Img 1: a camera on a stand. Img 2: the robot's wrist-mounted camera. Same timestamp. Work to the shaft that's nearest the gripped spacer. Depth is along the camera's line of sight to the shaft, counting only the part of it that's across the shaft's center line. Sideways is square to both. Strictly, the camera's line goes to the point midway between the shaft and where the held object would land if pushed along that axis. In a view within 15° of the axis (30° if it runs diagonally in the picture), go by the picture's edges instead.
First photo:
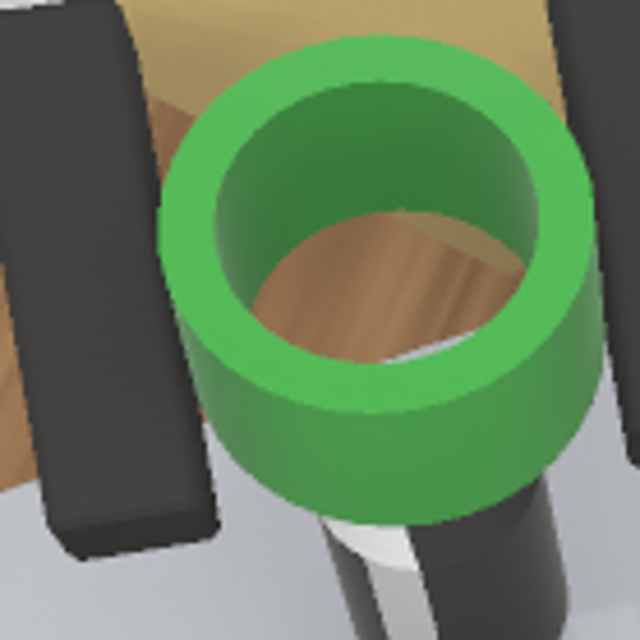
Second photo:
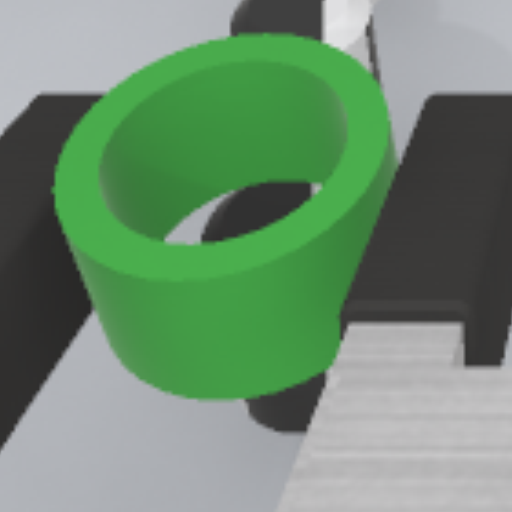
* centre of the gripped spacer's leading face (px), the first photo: [399, 344]
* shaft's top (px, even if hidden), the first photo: [420, 450]
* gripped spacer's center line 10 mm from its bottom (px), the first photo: [383, 259]
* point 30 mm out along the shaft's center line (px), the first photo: [354, 191]
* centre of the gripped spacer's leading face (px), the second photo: [260, 267]
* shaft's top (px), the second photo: [280, 215]
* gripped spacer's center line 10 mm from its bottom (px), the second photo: [236, 185]
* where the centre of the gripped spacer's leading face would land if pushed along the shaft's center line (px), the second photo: [262, 278]
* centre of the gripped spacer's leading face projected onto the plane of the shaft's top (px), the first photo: [402, 355]

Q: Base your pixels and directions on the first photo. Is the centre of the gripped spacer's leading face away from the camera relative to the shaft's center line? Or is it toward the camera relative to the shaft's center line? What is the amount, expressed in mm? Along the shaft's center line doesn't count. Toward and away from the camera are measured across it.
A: away, 6 mm

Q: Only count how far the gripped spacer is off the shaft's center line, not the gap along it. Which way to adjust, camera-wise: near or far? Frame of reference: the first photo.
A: Near.

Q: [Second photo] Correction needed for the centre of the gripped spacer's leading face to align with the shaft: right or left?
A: right

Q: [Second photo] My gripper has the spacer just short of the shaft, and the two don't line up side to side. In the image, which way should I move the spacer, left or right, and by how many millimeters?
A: Right, 2 mm
